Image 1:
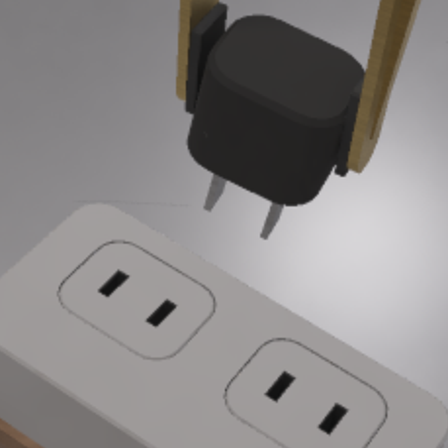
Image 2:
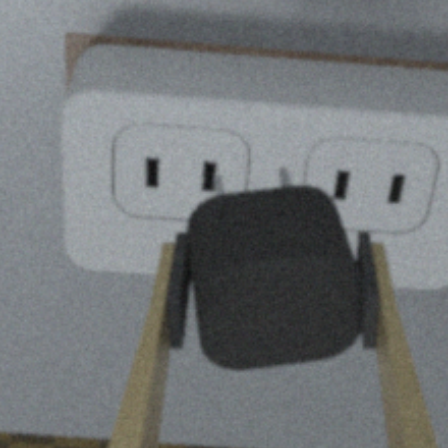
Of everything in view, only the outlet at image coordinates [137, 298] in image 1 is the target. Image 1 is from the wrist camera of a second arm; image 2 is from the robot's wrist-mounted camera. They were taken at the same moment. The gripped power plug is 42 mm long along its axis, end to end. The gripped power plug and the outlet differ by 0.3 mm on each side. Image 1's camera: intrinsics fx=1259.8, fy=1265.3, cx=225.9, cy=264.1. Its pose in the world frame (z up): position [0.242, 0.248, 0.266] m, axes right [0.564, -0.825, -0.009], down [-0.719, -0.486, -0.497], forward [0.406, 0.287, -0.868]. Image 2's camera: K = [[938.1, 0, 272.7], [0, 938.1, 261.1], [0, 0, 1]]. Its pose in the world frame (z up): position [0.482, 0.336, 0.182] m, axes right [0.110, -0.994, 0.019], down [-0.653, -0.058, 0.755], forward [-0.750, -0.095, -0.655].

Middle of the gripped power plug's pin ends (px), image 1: [240, 215]
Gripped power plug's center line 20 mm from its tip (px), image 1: [262, 148]
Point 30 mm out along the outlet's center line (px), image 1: [148, 200]
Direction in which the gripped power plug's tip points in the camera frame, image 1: [-0.20, 0.60, 0.77]
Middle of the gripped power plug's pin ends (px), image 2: [251, 184]
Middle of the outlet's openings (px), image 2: [180, 174]
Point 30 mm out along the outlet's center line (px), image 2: [175, 251]
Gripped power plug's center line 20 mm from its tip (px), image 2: [264, 242]
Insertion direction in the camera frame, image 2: [-0.04, -0.58, 0.81]
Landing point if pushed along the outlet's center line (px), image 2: [248, 126]
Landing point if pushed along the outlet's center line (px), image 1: [225, 293]
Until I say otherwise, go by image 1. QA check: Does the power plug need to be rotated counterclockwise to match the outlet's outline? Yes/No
No
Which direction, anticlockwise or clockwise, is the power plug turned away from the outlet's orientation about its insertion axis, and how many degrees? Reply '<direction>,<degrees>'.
anticlockwise,9.0
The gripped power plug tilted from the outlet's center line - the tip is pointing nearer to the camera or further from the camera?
Further
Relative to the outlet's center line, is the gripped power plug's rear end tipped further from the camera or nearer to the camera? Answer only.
Nearer
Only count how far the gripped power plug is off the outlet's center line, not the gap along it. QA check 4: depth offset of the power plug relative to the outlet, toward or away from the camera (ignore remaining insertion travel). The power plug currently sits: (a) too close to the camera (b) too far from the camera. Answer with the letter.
b
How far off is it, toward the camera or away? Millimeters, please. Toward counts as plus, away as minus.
-5 mm
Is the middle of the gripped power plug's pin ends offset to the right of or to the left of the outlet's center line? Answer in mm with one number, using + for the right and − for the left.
19
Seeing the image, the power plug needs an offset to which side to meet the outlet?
The left
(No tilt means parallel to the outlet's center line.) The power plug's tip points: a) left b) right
a
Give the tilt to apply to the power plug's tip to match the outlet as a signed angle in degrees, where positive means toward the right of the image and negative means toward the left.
+4.6°
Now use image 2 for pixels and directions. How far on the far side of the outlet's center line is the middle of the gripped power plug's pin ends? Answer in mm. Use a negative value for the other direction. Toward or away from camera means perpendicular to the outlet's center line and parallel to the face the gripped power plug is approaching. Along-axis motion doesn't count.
-12
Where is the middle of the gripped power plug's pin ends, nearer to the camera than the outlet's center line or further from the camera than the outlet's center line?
Nearer
